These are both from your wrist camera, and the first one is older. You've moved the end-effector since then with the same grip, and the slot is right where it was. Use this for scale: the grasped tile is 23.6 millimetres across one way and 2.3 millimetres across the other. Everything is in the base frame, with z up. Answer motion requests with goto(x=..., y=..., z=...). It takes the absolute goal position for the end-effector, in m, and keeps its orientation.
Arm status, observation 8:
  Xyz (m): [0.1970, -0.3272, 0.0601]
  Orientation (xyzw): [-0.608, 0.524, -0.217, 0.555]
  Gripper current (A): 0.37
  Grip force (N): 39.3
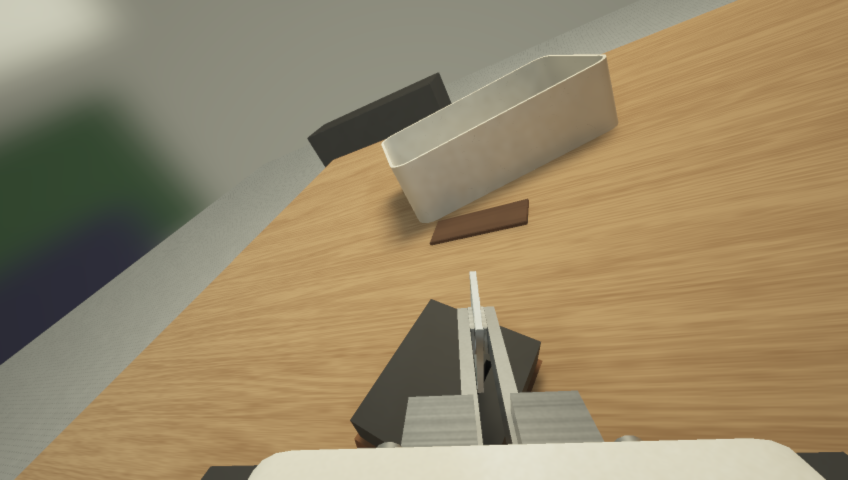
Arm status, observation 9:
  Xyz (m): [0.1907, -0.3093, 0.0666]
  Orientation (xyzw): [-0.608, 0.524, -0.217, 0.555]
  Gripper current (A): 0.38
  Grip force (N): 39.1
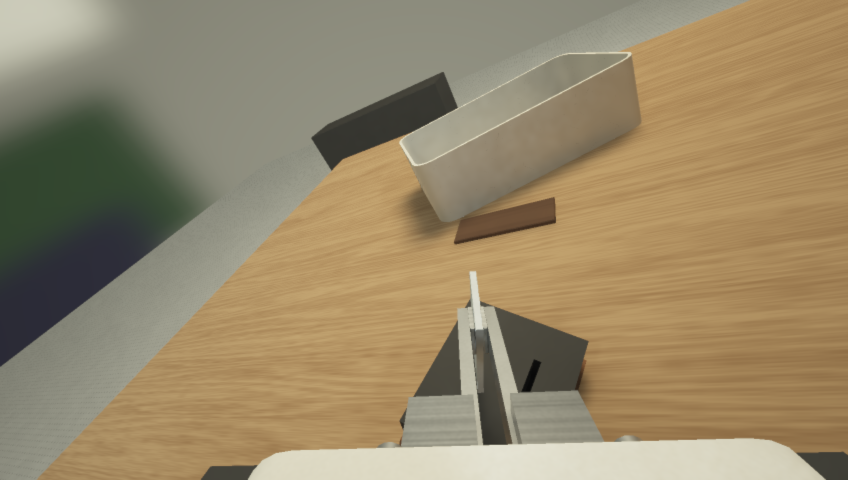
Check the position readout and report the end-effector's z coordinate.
0.0666 m
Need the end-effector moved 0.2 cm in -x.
goto(x=0.1887, y=-0.3093, z=0.0666)
